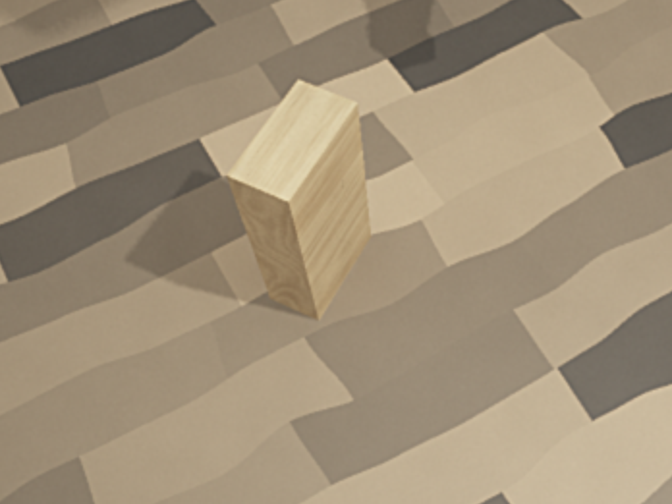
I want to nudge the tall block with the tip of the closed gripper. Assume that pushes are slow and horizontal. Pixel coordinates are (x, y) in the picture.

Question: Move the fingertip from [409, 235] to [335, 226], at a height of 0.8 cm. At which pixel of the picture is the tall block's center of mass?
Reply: [309, 210]

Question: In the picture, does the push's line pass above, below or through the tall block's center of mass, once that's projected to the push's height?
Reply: Above it

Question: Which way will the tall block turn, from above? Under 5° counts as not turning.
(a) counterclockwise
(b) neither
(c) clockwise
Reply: a
